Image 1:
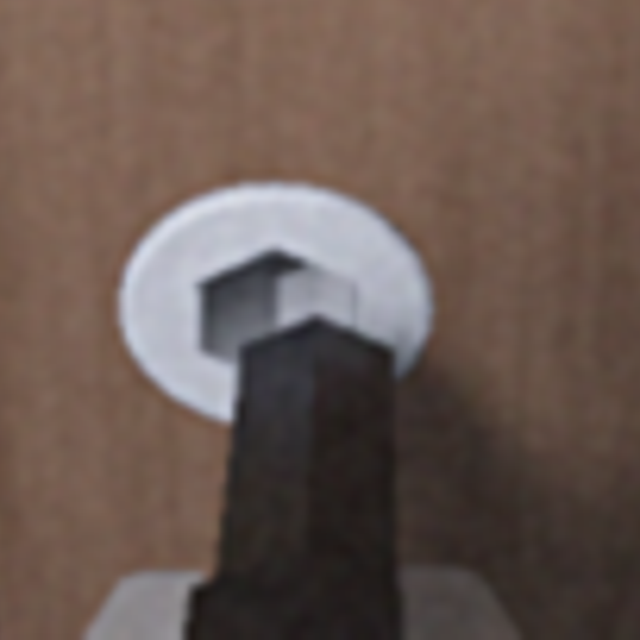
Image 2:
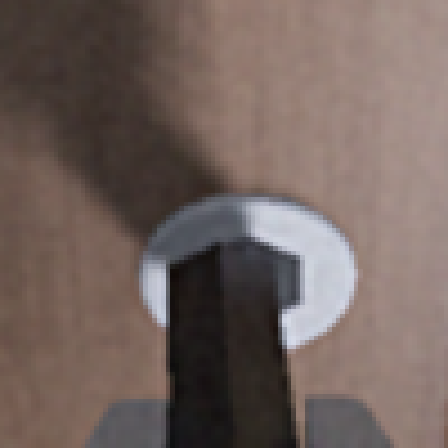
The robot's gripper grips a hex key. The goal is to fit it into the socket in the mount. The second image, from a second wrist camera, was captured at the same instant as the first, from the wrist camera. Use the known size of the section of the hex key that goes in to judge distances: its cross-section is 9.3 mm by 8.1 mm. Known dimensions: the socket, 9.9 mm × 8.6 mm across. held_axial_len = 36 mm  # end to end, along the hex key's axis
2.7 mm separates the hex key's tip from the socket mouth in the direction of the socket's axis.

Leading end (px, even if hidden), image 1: (317, 374)
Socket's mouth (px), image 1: (276, 317)
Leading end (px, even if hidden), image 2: (219, 283)
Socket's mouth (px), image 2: (247, 282)
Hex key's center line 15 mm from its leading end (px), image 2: (229, 411)
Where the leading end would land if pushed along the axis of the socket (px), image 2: (219, 263)
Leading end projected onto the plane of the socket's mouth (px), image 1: (316, 346)

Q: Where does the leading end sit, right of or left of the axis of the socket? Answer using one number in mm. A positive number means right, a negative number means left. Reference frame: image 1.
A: 2.1

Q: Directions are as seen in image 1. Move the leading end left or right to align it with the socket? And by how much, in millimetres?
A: Left, 2.1 mm

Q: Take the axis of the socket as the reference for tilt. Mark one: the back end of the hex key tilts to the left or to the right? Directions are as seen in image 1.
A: left

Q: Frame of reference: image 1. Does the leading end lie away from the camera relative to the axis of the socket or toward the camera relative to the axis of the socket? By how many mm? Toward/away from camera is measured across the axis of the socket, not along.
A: Away, 2.0 mm

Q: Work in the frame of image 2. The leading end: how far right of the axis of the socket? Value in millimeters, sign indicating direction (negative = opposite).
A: -2.1

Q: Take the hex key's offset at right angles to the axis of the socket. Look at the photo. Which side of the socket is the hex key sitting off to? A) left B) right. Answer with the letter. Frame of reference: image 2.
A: A
